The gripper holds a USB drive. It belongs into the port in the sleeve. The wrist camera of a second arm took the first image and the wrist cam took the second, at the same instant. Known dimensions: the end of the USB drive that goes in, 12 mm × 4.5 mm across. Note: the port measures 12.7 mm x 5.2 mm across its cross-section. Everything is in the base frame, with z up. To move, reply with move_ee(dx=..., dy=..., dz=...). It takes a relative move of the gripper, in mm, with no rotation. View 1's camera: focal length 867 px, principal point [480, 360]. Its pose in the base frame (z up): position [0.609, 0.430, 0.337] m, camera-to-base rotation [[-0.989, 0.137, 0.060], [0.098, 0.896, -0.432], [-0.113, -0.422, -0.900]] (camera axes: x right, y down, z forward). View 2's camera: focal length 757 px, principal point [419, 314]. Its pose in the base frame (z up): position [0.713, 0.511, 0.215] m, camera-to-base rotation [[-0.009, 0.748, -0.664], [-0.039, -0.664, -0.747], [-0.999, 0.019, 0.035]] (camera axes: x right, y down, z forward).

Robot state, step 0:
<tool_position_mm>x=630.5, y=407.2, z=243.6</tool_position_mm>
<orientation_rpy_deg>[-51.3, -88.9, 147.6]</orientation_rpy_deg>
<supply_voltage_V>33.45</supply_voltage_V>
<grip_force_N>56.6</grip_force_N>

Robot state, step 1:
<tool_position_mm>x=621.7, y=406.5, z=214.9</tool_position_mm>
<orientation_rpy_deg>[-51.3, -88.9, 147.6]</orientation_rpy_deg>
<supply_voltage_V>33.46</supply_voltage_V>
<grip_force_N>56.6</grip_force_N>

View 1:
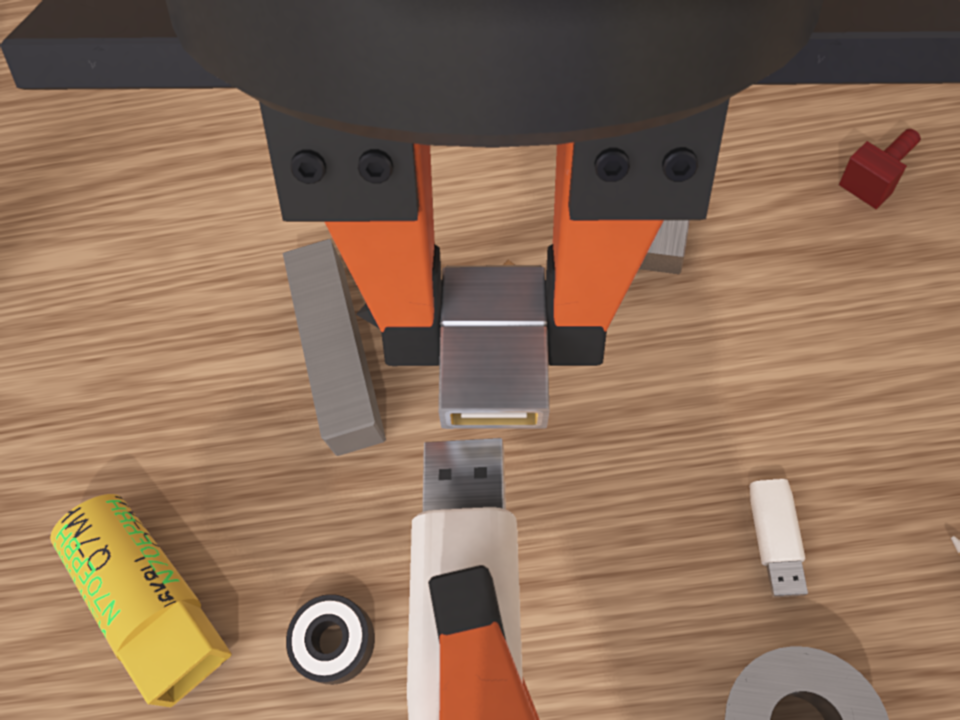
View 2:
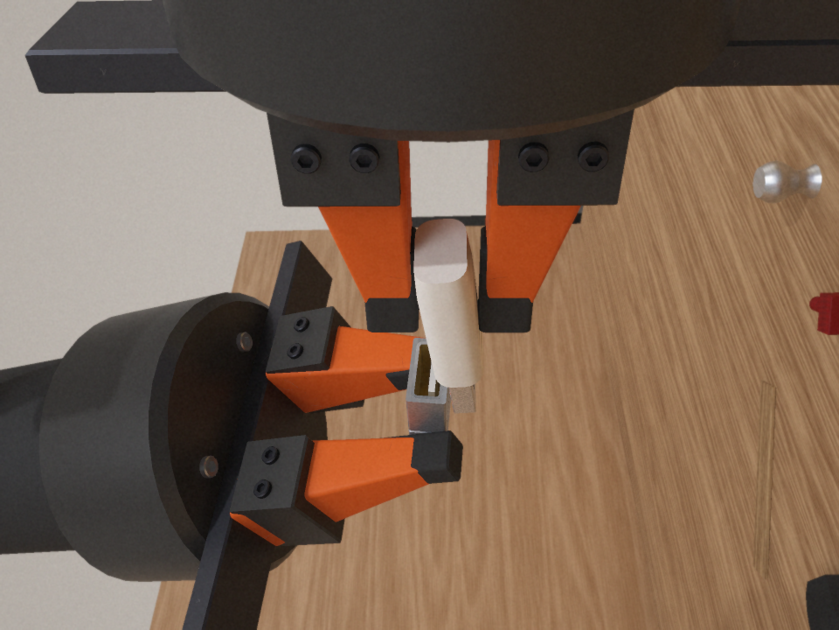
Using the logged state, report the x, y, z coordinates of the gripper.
x=621.7, y=406.5, z=214.9
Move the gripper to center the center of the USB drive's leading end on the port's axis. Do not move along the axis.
move_ee(dx=-5.3, dy=0.6, dz=7.3)
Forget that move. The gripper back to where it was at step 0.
move_ee(dx=8.8, dy=0.7, dz=28.7)
